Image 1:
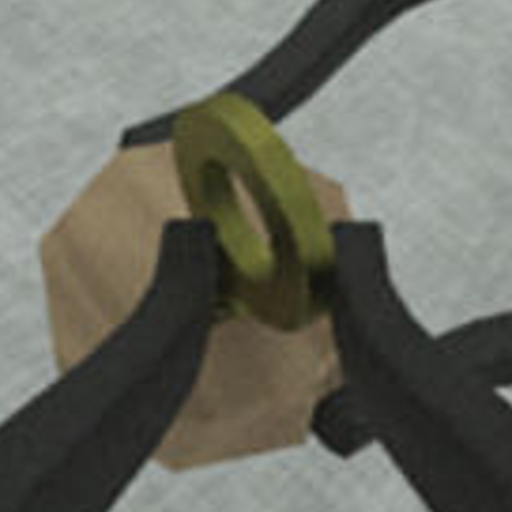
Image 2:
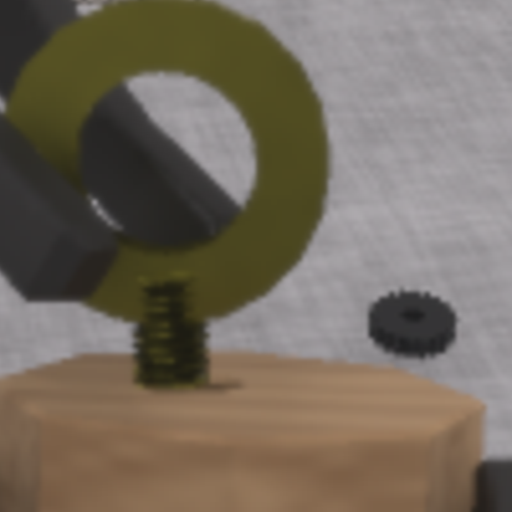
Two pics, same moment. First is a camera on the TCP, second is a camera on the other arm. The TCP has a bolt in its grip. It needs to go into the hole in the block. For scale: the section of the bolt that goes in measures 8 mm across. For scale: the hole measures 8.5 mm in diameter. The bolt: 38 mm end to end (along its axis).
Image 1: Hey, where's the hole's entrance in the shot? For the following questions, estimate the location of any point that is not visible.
(206, 297)
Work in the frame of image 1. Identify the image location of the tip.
(235, 295)
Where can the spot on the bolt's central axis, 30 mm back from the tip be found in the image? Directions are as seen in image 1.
(257, 180)
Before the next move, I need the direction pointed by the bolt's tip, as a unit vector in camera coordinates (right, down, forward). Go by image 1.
[-0.12, 0.60, 0.79]
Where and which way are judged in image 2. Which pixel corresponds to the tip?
(172, 381)
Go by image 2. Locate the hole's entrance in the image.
(195, 382)
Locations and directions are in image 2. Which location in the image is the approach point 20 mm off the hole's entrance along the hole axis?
(203, 186)
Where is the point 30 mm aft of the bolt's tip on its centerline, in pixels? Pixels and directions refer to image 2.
(163, 81)
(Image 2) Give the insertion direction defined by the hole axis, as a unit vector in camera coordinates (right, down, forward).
[-0.04, 0.99, 0.11]
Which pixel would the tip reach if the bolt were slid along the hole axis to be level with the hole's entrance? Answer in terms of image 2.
(171, 387)
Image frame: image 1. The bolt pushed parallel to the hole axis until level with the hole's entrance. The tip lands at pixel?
(235, 296)
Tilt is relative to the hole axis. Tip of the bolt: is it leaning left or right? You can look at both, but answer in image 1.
Left.
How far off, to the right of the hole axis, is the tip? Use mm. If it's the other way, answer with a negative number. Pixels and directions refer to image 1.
+4.1
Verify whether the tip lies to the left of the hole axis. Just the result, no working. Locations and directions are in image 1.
no
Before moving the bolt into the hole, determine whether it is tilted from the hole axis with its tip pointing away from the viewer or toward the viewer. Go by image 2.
away
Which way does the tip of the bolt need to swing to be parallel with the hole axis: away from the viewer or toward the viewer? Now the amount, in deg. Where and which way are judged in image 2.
toward, 5 degrees
